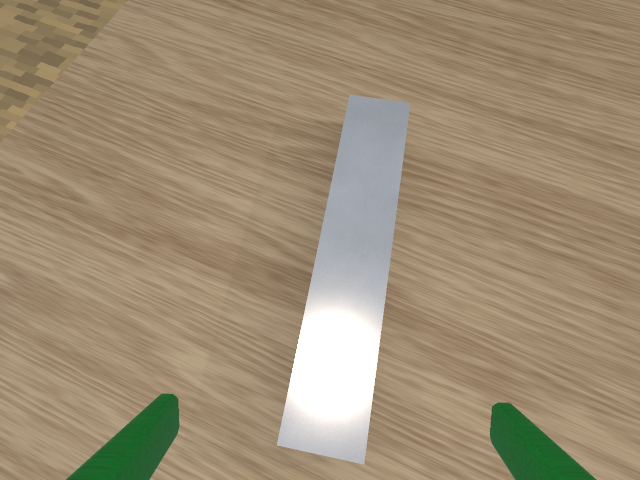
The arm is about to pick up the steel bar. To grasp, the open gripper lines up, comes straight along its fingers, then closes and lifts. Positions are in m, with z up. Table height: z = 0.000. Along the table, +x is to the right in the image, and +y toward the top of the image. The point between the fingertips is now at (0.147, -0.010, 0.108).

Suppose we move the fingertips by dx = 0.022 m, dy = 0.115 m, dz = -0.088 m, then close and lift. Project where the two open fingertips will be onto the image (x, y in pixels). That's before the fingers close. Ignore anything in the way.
(291, 201) and (435, 203)

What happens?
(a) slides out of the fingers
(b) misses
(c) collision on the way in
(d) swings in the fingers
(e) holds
d
